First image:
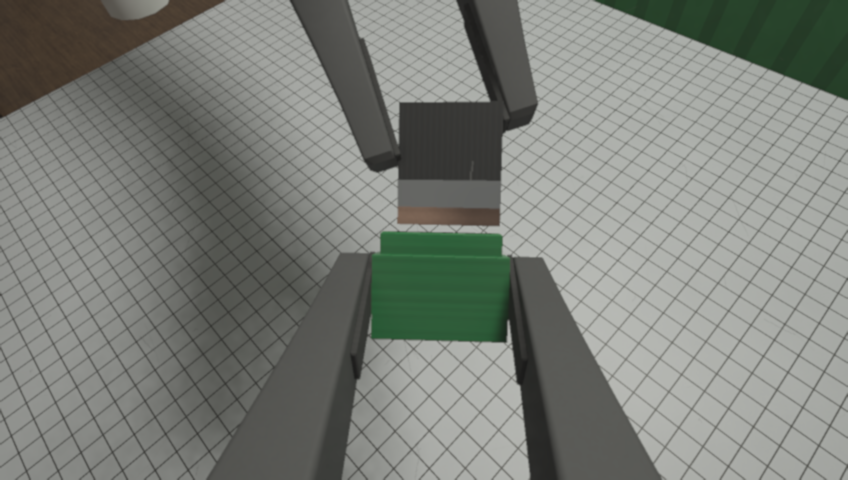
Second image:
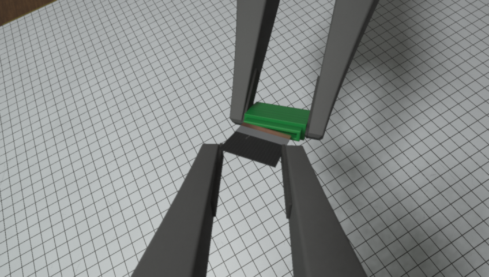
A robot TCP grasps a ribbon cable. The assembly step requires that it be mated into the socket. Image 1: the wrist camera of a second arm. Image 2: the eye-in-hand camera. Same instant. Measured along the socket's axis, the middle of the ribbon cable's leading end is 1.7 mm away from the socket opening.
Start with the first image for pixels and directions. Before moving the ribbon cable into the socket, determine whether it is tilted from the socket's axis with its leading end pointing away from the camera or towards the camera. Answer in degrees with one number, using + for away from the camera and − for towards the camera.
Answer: 1
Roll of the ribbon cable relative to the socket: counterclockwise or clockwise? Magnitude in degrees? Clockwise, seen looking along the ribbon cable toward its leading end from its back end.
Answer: clockwise, 6°
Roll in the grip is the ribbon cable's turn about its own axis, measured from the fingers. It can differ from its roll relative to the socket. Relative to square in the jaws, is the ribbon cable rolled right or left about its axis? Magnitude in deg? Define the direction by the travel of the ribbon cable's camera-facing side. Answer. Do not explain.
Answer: left, 8°
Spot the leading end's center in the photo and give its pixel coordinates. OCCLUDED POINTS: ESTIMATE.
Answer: (448, 225)
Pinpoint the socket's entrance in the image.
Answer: (441, 232)
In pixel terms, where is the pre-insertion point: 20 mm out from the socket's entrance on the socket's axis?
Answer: (443, 143)
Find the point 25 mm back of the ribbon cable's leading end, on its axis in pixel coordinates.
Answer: (450, 111)
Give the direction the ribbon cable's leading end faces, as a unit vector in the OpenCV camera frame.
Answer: [-0.02, 1.00, 0.08]
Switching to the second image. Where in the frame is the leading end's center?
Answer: (266, 129)
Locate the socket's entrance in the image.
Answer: (270, 131)
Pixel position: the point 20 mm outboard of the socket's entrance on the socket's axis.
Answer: (257, 151)
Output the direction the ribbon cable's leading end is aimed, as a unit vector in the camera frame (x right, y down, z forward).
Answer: [0.35, -0.42, 0.84]
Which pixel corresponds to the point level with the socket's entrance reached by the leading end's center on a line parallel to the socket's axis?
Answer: (267, 128)
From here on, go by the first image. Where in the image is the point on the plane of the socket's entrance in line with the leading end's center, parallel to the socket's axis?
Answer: (447, 232)
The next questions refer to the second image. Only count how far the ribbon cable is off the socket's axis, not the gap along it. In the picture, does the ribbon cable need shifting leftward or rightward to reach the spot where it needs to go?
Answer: It needs shifting rightward.
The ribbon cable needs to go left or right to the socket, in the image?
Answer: Right
